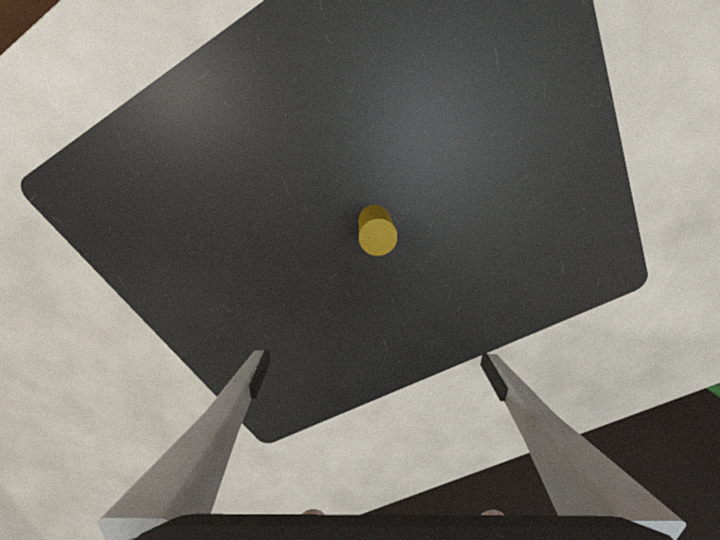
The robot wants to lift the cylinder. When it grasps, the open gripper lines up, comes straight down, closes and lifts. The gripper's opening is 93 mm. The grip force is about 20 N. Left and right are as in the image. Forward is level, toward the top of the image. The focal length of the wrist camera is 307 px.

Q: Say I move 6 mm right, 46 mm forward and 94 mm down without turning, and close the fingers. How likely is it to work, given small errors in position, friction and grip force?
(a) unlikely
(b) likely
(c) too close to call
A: a

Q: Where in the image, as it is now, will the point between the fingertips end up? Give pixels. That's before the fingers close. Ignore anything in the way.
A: (377, 209)

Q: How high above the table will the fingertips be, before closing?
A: 31 mm

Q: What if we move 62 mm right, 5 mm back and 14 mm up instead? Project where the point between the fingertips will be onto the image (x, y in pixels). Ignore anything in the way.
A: (530, 388)

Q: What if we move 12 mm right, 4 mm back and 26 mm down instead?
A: (396, 331)
